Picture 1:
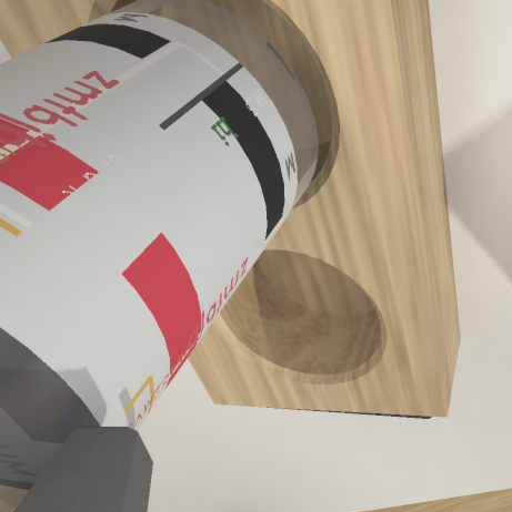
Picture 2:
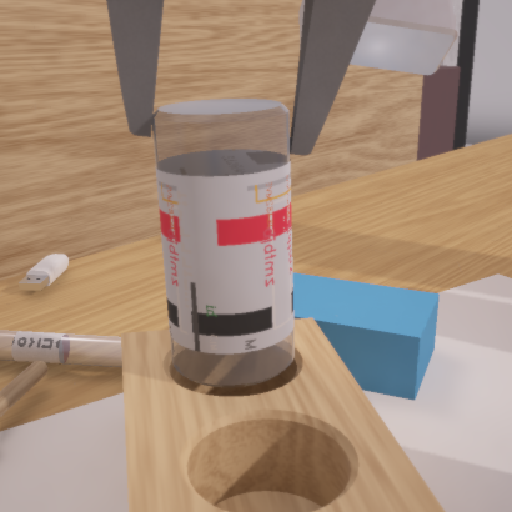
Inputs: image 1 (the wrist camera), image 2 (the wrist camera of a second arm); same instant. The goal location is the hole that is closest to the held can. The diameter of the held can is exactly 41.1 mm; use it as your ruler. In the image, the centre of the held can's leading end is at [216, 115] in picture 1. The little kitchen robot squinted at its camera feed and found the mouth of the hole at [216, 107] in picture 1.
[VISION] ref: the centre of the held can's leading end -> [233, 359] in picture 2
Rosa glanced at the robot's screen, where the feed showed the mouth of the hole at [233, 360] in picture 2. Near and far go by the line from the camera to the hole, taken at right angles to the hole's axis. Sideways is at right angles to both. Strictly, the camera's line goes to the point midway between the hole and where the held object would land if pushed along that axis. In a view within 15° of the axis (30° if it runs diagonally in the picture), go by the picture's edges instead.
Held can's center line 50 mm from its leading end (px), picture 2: [226, 216]
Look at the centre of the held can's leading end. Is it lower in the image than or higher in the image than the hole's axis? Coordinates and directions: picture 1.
Lower
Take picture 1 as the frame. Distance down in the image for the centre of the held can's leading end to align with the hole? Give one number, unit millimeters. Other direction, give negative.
-1.0
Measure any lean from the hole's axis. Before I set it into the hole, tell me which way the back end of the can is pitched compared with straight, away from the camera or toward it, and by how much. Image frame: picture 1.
Away from the camera by 2°
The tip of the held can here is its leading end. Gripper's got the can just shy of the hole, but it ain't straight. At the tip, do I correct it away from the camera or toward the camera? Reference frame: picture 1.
Away
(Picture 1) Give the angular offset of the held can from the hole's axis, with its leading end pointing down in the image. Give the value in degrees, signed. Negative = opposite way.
2
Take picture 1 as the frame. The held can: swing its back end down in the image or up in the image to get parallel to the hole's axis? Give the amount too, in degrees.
Down, 2 degrees
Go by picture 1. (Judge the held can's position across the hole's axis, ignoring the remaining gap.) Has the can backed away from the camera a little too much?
Yes
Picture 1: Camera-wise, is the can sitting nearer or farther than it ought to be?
farther
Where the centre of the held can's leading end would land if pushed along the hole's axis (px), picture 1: [218, 113]
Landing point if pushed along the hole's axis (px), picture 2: [233, 362]
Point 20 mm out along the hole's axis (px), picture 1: [163, 157]
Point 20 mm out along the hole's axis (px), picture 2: [233, 306]
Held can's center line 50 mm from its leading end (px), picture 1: [29, 279]
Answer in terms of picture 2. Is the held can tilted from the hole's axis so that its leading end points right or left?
Right
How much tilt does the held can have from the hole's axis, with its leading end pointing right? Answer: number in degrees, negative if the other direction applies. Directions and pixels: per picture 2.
3
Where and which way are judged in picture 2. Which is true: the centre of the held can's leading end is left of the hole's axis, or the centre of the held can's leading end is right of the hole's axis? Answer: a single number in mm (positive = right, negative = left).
0.1
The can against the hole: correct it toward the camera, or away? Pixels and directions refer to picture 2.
away
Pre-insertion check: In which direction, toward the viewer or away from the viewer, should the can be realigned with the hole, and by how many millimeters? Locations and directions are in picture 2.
Away from the viewer, 1.2 mm
